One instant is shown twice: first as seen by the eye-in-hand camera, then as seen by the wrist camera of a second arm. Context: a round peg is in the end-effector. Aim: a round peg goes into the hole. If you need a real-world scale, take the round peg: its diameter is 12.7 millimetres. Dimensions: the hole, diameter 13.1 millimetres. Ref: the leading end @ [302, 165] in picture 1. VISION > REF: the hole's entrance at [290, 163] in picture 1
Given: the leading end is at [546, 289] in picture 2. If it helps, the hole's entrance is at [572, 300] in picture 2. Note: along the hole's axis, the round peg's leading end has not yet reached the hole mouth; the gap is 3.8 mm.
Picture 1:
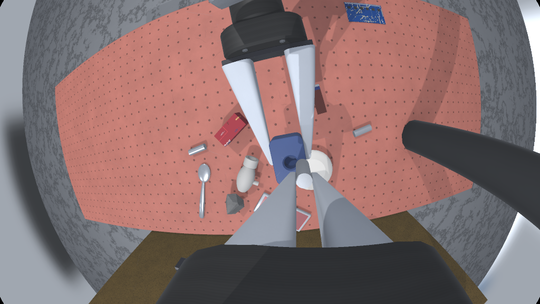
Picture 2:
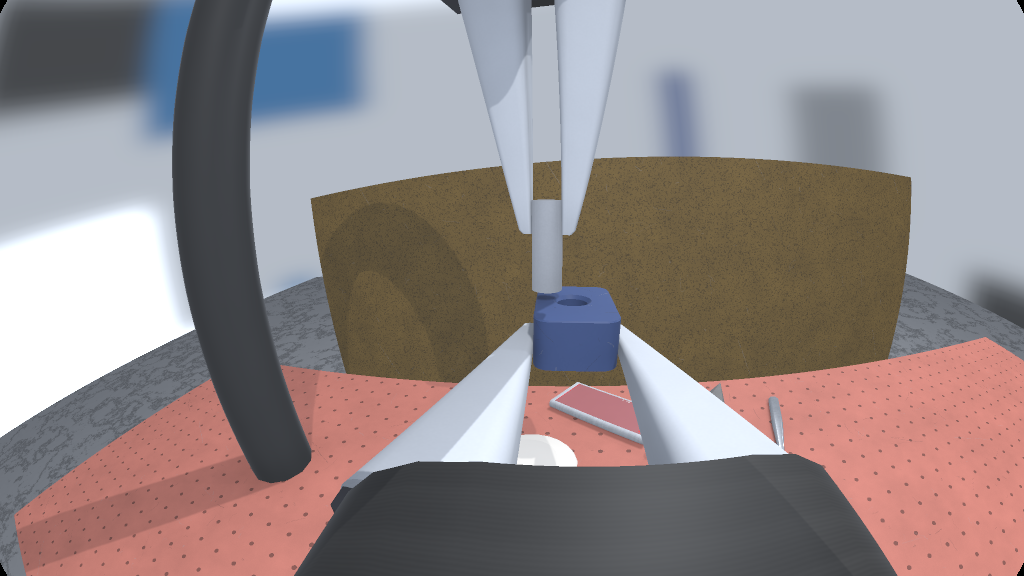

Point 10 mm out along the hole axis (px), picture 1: [290, 166]
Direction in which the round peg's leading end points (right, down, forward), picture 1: [0.12, -0.26, 0.96]
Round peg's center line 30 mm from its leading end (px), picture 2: [547, 218]
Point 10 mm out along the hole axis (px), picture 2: [573, 276]
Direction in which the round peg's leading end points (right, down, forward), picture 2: [0.02, 0.96, 0.27]
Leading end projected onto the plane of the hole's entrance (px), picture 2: [546, 297]
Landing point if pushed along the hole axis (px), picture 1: [302, 163]

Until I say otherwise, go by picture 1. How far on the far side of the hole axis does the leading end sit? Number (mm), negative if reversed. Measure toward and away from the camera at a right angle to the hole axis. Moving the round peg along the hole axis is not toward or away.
1.3

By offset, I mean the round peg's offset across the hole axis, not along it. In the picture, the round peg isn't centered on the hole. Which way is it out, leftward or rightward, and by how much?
Rightward, 11.2 mm
